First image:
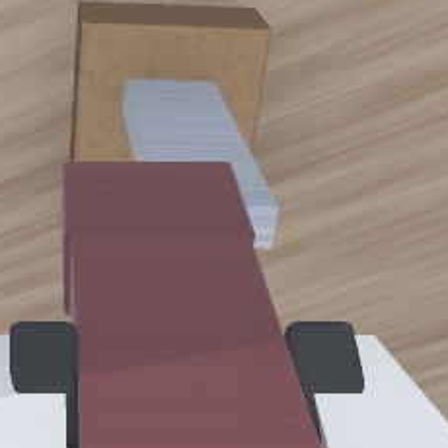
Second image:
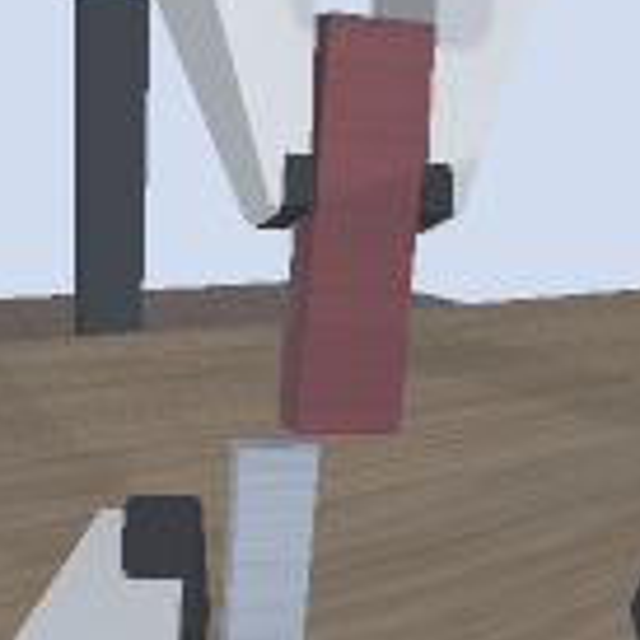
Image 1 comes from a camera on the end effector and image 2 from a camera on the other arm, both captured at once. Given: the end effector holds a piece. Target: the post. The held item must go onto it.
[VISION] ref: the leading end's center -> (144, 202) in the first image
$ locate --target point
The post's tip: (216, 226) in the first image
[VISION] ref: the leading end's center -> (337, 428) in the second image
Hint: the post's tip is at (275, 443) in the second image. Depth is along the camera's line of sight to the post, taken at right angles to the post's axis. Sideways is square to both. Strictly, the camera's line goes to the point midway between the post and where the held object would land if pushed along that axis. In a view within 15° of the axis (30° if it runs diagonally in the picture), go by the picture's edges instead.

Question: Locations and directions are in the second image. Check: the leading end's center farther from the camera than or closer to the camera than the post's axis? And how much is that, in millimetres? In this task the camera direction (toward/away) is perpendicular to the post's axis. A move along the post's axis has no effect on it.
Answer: Closer, 1.1 mm
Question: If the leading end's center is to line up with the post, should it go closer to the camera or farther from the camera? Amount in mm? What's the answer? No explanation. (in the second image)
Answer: Farther, 1.1 mm
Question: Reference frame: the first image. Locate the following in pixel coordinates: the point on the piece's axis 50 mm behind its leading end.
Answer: (183, 425)
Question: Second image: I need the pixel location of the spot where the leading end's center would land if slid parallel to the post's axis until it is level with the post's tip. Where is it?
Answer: (335, 449)
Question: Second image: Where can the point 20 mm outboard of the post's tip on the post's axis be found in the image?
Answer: (282, 345)
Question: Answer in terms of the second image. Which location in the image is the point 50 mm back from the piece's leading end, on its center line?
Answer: (359, 166)
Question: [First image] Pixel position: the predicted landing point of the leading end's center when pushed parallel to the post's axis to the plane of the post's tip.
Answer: (141, 190)
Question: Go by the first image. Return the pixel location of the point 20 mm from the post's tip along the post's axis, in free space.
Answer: (241, 290)
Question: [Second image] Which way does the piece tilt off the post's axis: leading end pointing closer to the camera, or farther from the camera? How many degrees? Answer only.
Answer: Closer, 3°
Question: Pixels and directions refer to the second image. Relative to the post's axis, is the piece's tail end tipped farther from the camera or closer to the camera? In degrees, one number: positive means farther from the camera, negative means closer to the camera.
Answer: +3
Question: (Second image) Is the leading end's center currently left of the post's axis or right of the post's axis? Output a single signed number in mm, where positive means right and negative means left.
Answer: +12.4
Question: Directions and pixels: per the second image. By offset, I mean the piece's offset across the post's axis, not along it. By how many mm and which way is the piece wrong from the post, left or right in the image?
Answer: 12.4 mm right
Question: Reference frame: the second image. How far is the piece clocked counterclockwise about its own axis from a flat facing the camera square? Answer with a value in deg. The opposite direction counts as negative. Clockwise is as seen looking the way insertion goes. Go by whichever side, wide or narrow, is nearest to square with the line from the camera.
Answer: +23
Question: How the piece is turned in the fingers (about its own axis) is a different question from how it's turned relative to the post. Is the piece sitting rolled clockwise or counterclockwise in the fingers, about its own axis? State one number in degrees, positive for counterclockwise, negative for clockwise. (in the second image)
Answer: 0
